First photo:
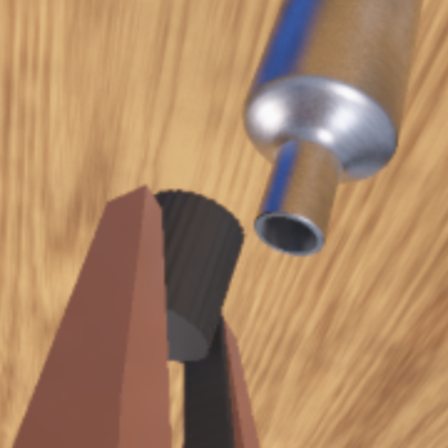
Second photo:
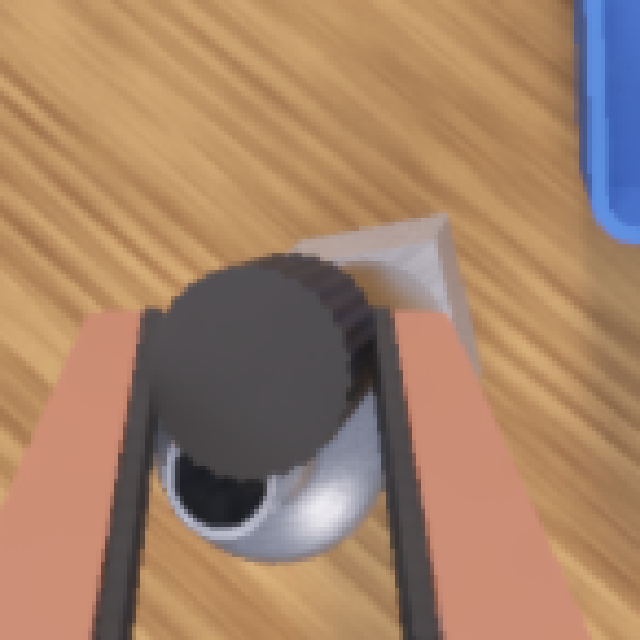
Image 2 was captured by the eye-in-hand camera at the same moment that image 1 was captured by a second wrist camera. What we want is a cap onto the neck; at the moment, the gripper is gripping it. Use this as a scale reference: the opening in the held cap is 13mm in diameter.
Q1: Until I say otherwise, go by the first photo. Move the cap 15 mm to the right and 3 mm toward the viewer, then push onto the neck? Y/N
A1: Yes. It's already straight, so go ahead.
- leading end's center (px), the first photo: [194, 223]
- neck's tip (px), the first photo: [288, 235]
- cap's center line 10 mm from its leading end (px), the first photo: [174, 275]
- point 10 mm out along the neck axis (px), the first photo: [273, 289]
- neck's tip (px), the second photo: [220, 477]
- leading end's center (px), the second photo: [292, 342]
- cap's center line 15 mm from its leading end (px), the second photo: [258, 364]
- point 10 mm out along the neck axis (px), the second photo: [193, 502]
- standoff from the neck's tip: 2 mm
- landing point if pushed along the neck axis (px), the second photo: [296, 340]
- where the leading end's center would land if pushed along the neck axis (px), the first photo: [198, 212]
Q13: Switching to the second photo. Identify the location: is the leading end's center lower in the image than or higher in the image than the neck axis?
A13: higher
